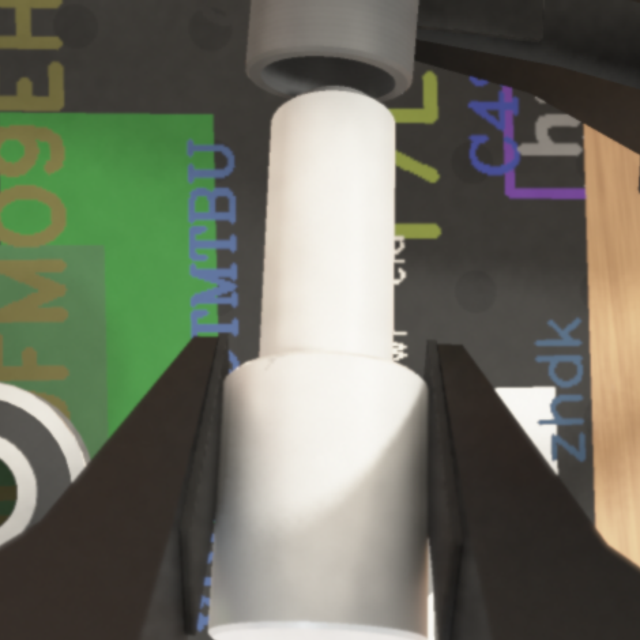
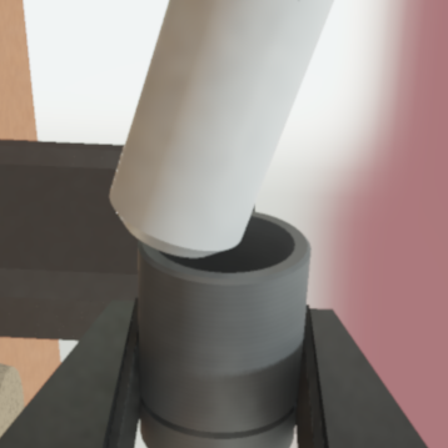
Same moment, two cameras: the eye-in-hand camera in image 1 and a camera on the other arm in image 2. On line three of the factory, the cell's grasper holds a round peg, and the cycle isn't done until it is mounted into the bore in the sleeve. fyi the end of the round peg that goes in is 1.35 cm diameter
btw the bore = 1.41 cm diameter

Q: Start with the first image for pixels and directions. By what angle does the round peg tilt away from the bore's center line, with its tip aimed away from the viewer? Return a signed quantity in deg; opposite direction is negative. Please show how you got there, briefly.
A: If it were straight, the round peg would be seen about 73° from end-on
It's seen about 56° from end-on
Its rear end leans 73 - 56 = 17° toward the viewer, so its tip points away from the viewer
Answer: +17
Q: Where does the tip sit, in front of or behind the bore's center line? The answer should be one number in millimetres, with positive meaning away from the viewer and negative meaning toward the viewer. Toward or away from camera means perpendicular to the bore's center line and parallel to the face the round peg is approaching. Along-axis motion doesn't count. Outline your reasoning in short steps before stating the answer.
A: The first image: tip at (333, 111), bore at (328, 80)
The second image: tip at (170, 231), bore at (224, 241)
Let g be the gap along the axis, d the offset away from the first image's camera, and s the offset to the right in the first image
s ≈ 0.9 mm
In the first image it looks 3.2 mm out along the axis: 0.95 g + 0.32 d = 3.2
In the second image it looks -5.4 mm across the axis (right is positive): -0.99 d + 0.13 s = -5.4
Solving: g = 1.5 mm, d = 5.6 mm
Answer: +5.6
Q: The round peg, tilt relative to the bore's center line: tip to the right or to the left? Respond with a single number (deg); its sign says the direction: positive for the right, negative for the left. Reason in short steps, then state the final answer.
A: Tip at (333, 111)
50 mm back along its center line: (319, 564)
If it were straight, that would be at (294, 568)
The difference has a component of 22.6 px to the right
At about 9.87 px/mm, that's 22.6 / 9.87 = 2.3 mm
Its rear end leans asin(2.3 / 50) = 3° that way, so its tip points to the left
Answer: -3
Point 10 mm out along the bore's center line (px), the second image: (228, 145)
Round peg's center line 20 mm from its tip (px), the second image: (238, 35)
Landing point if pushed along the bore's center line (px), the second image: (170, 245)
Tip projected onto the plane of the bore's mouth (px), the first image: (334, 97)
